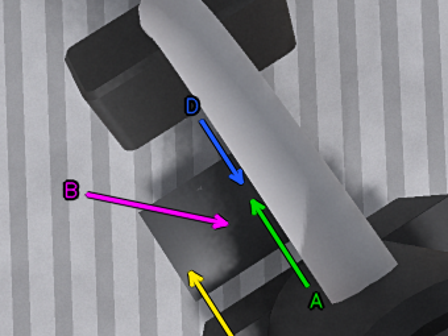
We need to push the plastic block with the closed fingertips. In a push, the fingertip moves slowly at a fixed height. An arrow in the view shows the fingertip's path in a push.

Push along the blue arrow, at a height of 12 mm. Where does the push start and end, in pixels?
From (201, 121) to (241, 182)

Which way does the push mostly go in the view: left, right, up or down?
down

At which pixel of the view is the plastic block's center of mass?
(219, 222)

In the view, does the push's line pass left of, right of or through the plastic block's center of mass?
Right of it

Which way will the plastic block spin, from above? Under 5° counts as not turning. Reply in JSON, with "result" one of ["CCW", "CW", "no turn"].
{"result": "CW"}
